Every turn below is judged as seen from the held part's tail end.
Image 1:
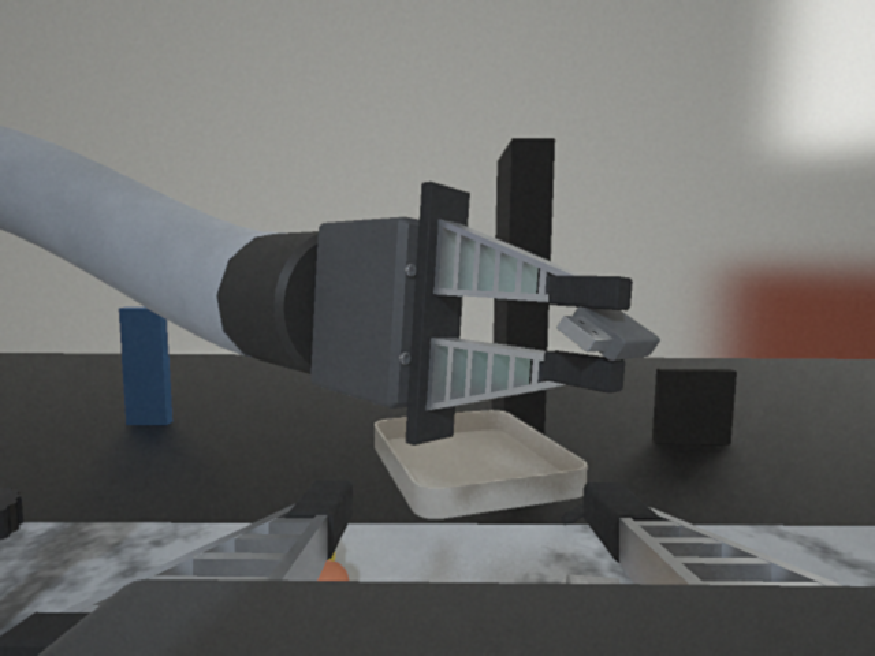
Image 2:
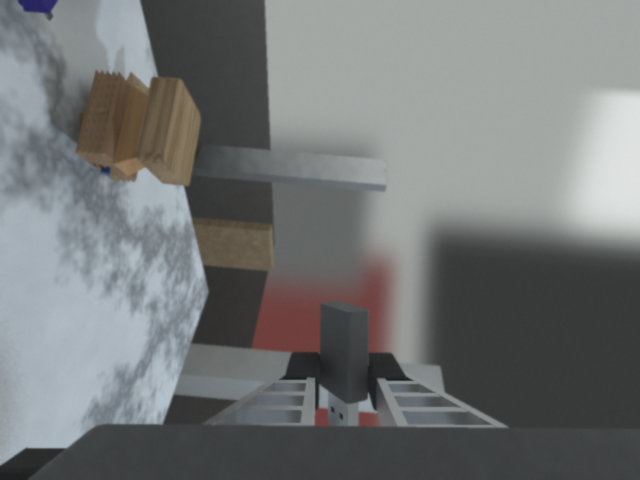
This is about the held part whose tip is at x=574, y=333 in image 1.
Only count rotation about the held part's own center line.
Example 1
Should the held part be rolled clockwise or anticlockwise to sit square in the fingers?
clockwise
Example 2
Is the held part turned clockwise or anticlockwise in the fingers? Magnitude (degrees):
30 deg anticlockwise
